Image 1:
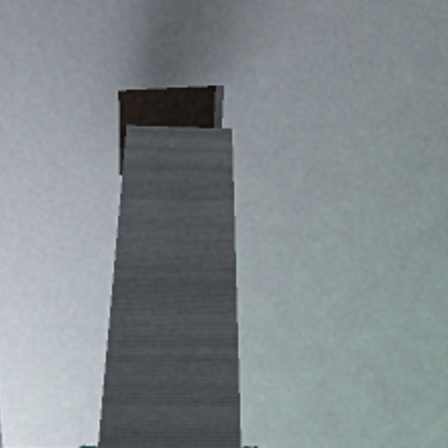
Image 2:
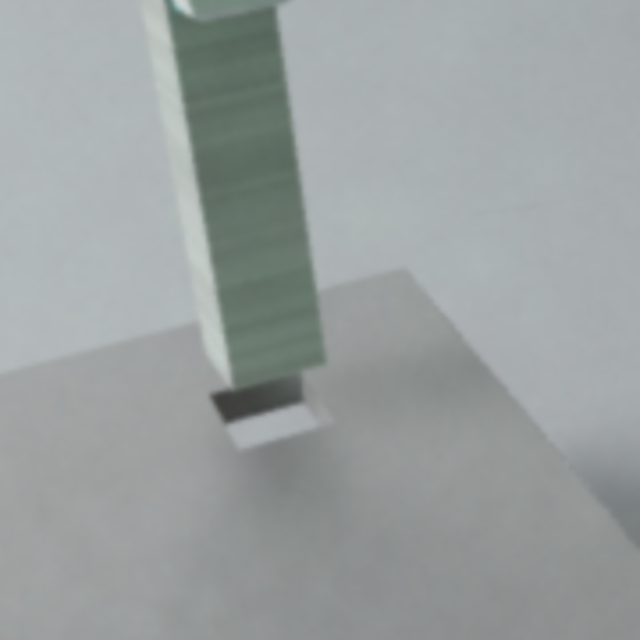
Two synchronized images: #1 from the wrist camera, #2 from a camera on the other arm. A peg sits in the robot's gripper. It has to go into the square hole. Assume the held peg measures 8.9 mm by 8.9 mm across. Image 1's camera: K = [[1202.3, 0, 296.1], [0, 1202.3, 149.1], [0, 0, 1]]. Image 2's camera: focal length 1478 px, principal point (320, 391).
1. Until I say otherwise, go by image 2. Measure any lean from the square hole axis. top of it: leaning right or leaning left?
left
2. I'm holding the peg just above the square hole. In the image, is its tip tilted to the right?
Yes
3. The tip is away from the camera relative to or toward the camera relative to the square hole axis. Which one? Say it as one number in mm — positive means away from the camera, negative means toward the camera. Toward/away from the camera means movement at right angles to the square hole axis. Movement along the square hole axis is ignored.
0.1
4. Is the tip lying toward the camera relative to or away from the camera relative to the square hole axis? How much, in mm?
Away, 0.1 mm
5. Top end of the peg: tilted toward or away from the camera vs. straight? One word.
away
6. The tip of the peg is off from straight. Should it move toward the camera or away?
away
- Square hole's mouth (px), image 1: (170, 130)
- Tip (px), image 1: (178, 168)
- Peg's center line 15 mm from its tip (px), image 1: (174, 287)
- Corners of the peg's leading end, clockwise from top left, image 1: (126, 125), (232, 128), (227, 209), (126, 206)
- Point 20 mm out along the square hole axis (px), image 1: (203, 280)
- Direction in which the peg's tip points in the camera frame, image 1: [-0.06, -0.60, 0.80]
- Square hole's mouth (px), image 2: (270, 408)
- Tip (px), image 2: (265, 358)
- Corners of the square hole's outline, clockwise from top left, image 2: (208, 394), (300, 369), (335, 422), (238, 449)
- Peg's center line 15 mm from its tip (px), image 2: (240, 205)
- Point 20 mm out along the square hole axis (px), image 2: (249, 223)
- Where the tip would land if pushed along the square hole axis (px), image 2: (270, 407)
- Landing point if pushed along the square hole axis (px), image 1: (170, 130)
